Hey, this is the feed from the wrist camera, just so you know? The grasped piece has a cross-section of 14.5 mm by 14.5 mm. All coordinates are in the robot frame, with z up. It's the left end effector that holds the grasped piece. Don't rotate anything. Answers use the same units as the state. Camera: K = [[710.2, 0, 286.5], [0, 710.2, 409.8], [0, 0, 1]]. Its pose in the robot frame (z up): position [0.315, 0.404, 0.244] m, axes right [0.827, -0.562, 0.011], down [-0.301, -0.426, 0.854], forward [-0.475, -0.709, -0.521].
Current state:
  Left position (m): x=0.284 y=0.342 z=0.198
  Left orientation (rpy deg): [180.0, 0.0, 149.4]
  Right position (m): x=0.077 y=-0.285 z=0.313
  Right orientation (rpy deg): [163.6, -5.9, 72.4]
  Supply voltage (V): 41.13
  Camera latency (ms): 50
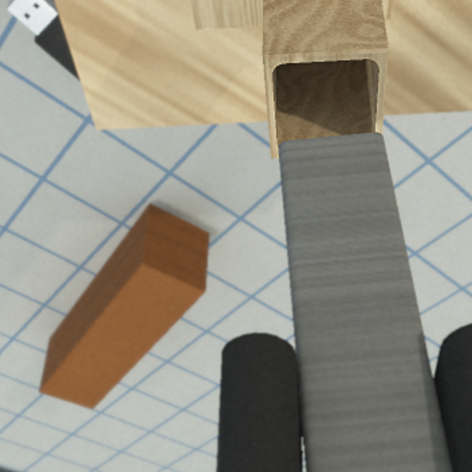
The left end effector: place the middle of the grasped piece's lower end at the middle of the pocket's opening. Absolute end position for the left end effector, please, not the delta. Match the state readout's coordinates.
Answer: x=0.284 y=0.342 z=0.183

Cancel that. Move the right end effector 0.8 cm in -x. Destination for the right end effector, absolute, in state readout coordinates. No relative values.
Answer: x=0.069 y=-0.285 z=0.313
